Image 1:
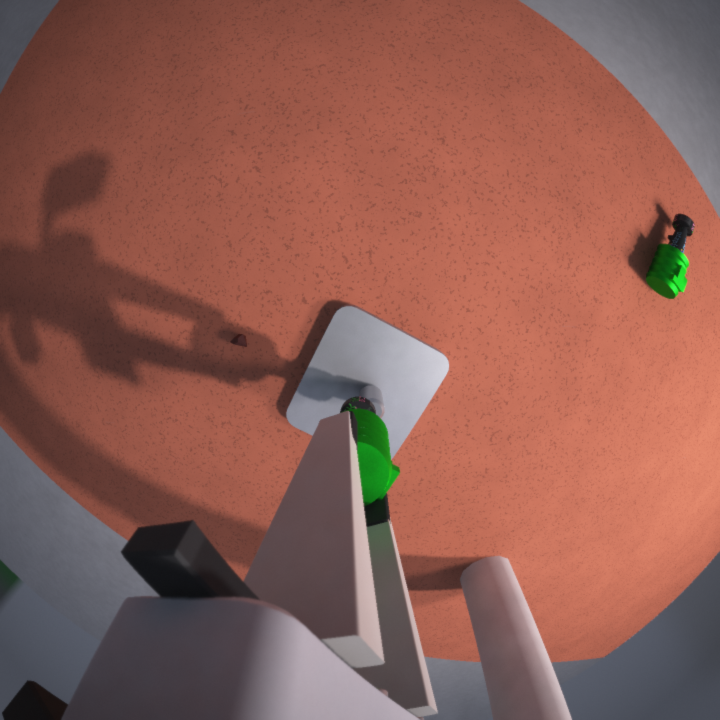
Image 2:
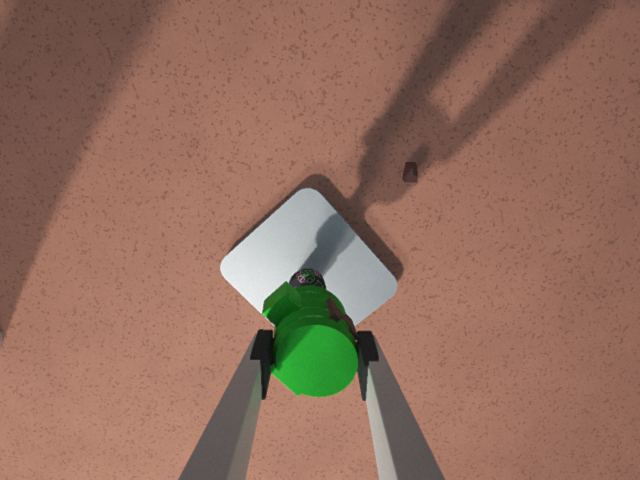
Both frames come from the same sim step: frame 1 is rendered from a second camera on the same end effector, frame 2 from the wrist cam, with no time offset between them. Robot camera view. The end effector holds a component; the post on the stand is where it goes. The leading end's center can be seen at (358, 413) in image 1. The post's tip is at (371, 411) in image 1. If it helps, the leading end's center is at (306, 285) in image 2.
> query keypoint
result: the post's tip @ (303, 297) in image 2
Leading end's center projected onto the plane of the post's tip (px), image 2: (306, 284)
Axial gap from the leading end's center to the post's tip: 1.2 mm
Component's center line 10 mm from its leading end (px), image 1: (357, 418)
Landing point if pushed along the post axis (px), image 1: (358, 412)
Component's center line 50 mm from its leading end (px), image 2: (312, 323)
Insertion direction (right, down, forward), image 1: [0.00, -0.28, 0.96]
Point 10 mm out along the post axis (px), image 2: (302, 303)
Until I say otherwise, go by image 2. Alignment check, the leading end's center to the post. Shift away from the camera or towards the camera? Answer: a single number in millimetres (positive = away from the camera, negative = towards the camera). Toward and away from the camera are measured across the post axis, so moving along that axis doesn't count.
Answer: 9.1
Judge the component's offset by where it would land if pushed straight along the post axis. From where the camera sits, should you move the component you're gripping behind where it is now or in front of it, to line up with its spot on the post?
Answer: Behind
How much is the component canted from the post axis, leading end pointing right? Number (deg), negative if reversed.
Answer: -5
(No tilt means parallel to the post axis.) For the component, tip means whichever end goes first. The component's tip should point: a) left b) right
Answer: b
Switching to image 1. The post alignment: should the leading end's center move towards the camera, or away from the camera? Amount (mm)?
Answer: Towards, 0.6 mm
